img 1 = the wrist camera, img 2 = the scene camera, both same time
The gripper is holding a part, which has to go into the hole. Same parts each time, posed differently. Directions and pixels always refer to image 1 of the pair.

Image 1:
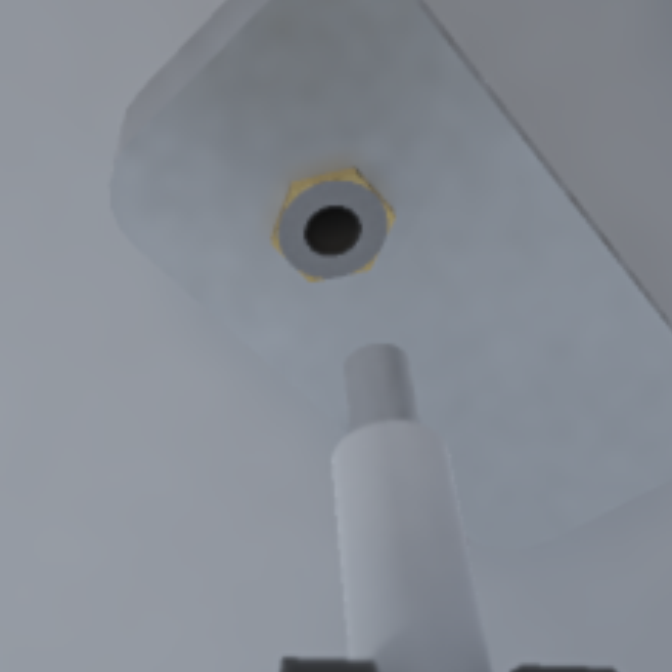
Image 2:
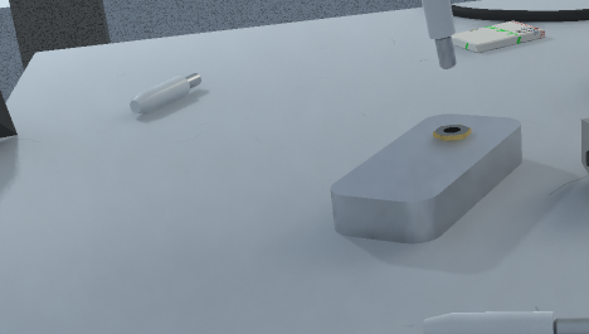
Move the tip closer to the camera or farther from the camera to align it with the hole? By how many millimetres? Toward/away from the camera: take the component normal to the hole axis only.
Closer, 0.8 mm

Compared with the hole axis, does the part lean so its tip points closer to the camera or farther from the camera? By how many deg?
Closer, 7°
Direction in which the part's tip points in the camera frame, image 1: [0.06, -0.76, 0.64]

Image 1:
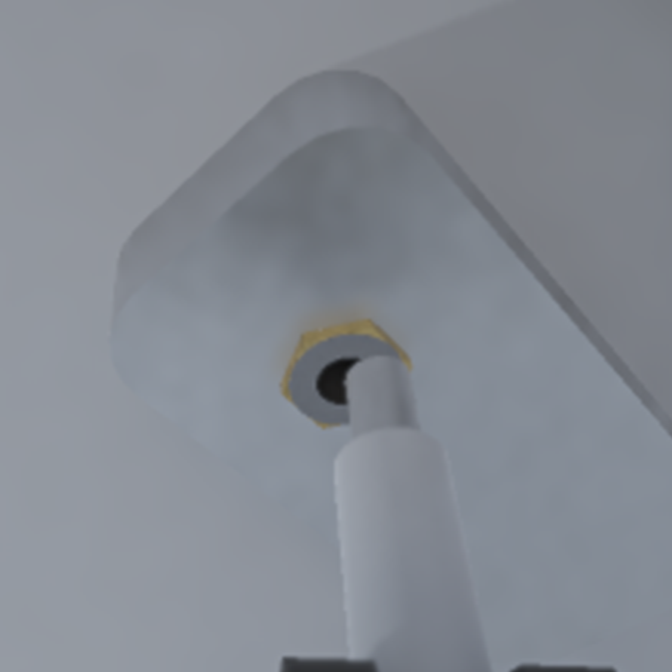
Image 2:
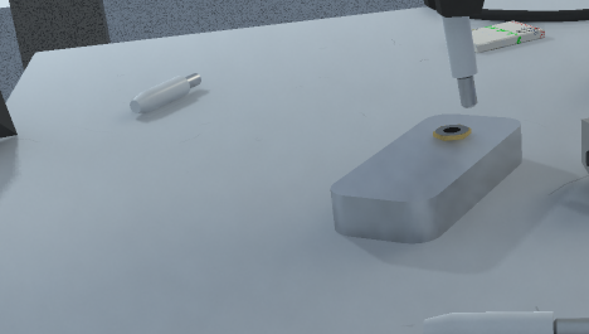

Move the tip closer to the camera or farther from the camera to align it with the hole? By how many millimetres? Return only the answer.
Farther, 5.9 mm

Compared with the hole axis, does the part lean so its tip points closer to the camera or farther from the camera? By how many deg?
Closer, 4°
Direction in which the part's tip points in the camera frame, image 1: [0.07, -0.73, 0.68]

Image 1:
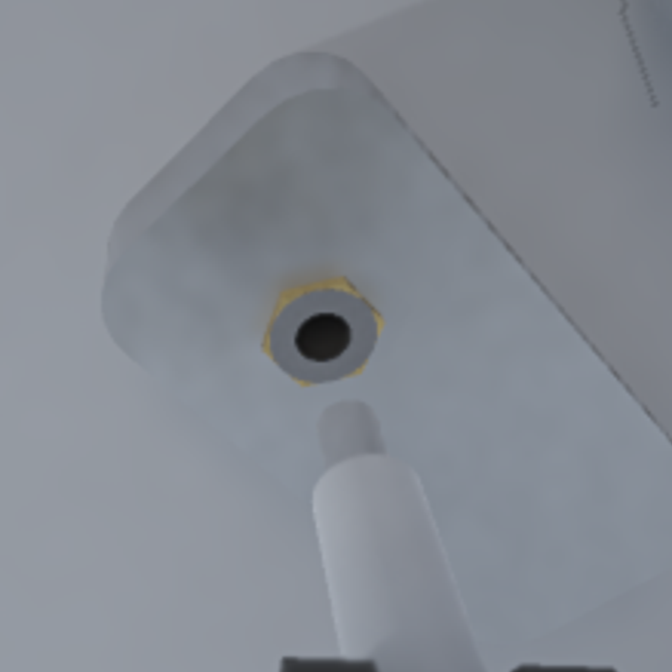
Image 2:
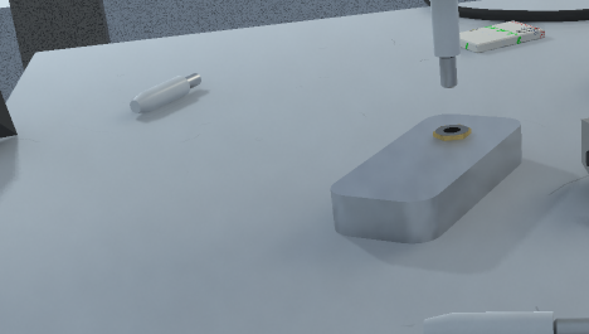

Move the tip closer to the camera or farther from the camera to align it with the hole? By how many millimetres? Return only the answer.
0.0 mm

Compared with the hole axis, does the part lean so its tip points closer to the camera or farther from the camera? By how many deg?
0°
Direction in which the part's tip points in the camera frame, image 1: [0.01, -0.60, 0.80]

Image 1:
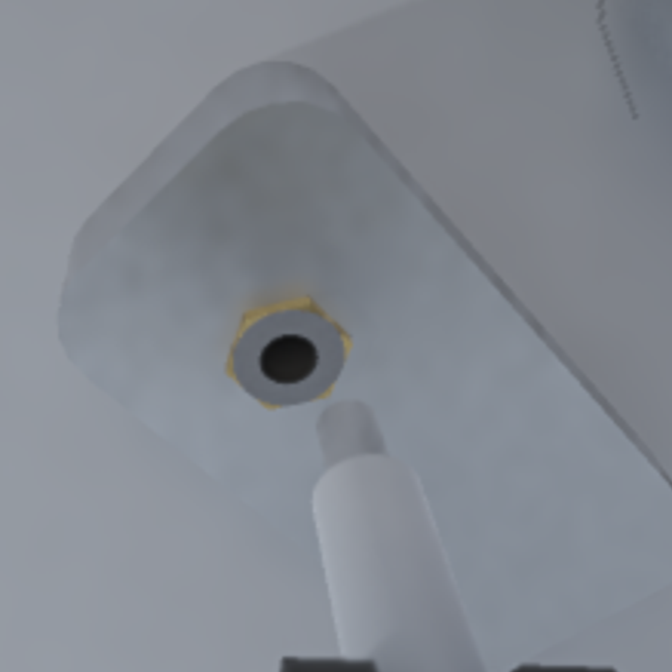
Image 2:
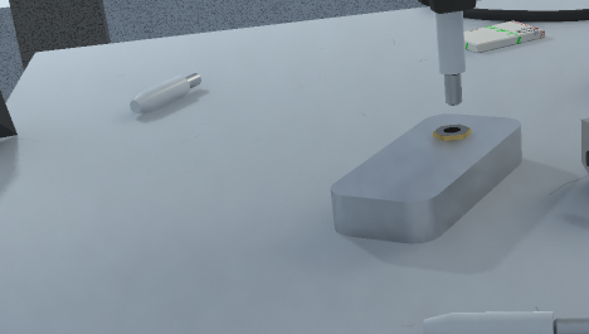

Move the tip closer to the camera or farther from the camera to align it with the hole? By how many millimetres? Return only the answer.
Closer, 1.3 mm

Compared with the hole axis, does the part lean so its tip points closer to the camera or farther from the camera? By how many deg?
0°
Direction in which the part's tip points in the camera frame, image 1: [0.01, -0.60, 0.80]
